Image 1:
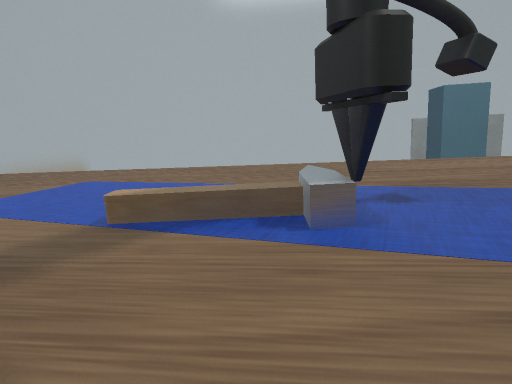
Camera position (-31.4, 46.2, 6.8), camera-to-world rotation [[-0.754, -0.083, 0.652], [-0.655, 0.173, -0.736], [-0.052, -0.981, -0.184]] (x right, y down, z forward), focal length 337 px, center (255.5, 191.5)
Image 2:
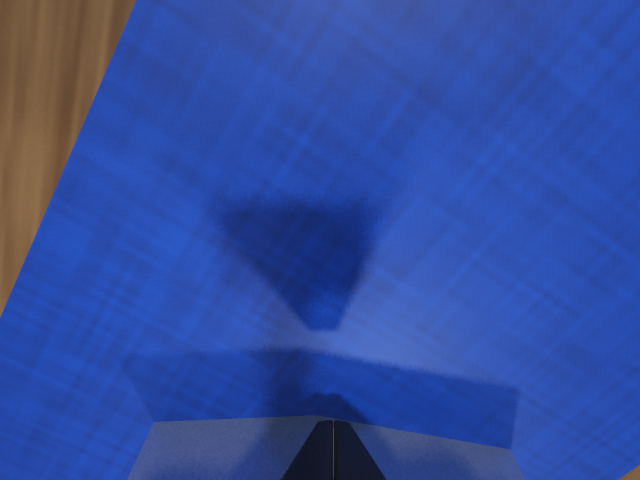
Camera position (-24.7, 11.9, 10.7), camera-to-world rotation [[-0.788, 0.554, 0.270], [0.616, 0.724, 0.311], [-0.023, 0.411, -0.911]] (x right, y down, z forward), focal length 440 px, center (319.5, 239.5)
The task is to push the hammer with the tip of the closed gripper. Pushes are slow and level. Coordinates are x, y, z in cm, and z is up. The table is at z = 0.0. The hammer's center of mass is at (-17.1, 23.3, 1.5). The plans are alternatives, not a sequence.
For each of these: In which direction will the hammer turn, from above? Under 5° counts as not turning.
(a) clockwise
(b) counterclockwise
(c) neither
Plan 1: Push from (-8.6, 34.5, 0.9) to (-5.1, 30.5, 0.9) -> a
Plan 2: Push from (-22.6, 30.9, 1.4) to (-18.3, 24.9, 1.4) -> c
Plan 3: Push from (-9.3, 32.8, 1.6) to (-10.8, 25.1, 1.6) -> a
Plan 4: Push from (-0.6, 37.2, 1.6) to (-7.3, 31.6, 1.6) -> c
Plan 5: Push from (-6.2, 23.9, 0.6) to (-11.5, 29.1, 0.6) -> b
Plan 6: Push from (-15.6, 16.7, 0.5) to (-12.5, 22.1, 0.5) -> b
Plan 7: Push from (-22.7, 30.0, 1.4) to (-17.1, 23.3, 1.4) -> c
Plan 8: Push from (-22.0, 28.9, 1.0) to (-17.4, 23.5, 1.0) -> c
